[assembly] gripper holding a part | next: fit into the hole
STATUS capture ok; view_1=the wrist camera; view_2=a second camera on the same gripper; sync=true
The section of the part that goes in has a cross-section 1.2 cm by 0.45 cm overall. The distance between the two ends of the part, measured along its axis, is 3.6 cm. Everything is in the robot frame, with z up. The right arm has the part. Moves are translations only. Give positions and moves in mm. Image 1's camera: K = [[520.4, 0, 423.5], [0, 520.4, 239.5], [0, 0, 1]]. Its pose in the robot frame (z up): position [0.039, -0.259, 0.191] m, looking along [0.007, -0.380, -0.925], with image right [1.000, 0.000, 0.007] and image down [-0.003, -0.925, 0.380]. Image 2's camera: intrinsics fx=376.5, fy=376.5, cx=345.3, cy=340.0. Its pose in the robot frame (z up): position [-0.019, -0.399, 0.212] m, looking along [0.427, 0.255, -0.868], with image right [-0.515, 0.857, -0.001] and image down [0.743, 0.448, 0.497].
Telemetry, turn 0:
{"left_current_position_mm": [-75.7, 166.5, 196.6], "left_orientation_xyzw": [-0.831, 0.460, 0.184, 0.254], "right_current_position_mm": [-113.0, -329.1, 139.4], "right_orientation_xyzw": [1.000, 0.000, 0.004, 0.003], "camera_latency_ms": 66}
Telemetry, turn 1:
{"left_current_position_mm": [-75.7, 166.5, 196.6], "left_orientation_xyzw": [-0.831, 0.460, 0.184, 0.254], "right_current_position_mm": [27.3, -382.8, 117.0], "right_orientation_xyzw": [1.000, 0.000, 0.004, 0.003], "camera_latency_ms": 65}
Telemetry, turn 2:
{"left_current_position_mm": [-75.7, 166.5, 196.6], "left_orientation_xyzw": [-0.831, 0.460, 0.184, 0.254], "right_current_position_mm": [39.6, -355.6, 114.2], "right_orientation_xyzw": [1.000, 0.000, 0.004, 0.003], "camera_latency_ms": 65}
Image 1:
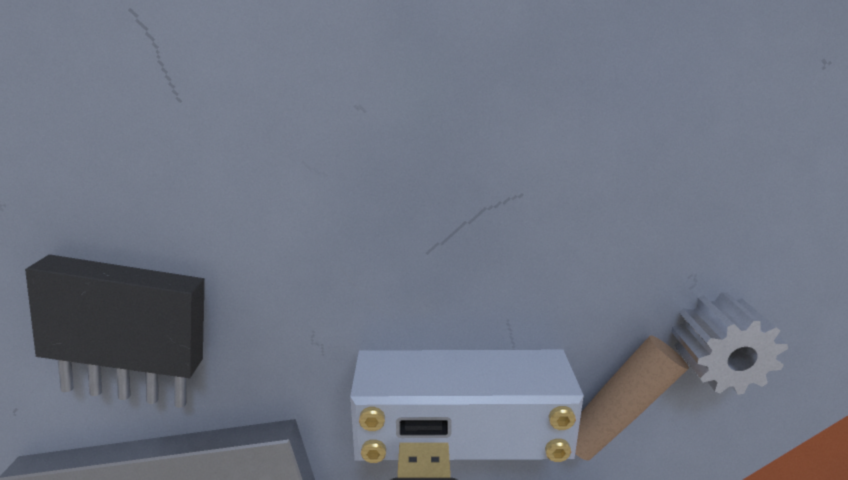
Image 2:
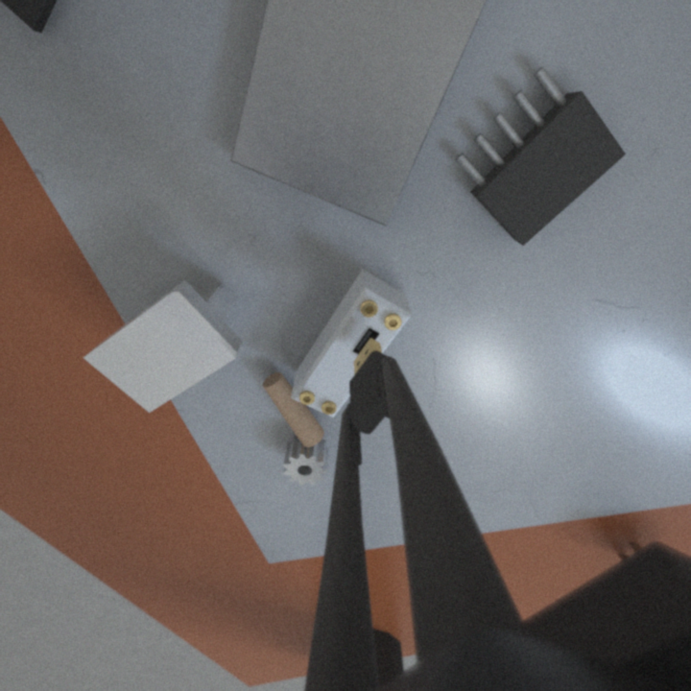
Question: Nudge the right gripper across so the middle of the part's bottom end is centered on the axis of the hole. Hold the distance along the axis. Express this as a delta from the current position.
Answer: [0.0, 0.0, 0.0]

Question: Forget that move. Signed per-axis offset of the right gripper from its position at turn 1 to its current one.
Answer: [12.3, 27.2, -2.8]

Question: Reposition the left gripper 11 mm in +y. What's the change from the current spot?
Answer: [0.0, 11.0, 0.0]
